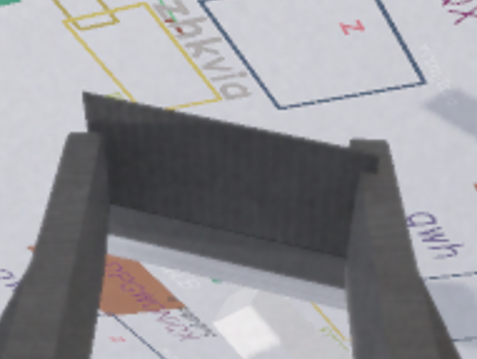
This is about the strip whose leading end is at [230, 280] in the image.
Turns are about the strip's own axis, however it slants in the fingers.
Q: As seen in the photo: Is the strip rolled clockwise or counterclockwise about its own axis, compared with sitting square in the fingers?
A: clockwise
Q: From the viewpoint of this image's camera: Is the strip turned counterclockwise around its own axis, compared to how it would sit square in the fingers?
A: no
